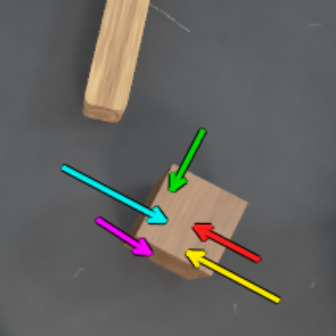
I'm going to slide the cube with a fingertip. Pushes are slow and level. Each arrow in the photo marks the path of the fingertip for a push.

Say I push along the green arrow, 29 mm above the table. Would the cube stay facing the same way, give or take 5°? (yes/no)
no
